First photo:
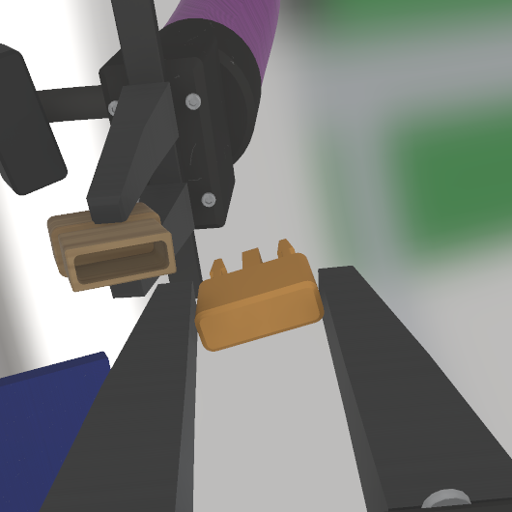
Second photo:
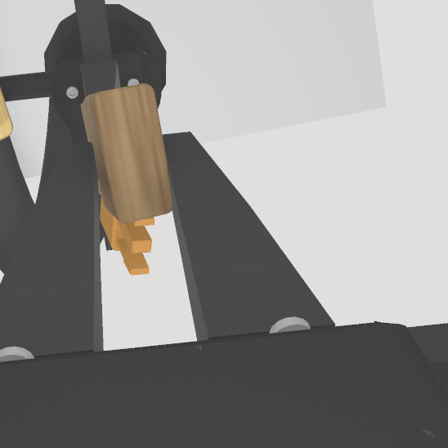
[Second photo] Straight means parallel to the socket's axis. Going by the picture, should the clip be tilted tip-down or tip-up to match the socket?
tip-up
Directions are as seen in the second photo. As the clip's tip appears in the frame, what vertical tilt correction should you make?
Tip tilted up
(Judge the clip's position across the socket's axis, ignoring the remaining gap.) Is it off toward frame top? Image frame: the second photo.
No
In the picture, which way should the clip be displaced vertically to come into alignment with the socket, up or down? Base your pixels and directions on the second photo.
Up
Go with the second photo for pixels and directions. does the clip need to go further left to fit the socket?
yes
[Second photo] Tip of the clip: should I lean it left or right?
Left.
